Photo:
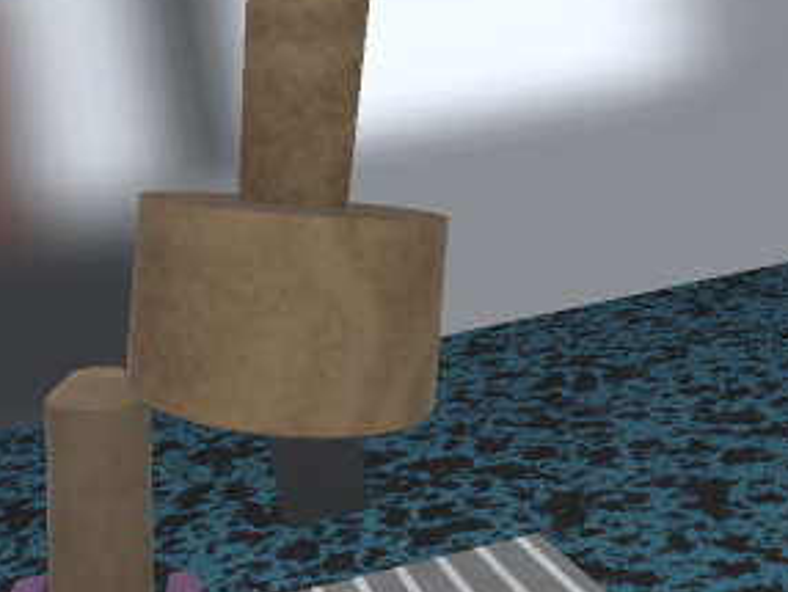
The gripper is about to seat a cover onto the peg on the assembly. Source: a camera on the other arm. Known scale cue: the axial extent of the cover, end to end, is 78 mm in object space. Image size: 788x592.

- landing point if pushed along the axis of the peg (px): [279, 428]
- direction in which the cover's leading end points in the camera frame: [-0.07, 1.00, 0.01]
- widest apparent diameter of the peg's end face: 56 px
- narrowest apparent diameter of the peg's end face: 12 px
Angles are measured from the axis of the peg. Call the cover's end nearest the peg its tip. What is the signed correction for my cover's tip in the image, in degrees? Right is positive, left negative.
5°
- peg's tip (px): [97, 373]
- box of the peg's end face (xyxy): [69, 367, 125, 379]
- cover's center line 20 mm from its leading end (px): [301, 81]
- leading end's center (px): [278, 390]
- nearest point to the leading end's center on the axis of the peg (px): [97, 343]
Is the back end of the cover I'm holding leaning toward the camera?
Yes.
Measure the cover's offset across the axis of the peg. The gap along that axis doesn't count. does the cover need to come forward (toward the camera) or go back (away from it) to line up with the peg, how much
back, 19 mm
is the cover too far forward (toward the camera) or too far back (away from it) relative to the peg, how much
too far forward, 19 mm
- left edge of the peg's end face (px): [70, 374]
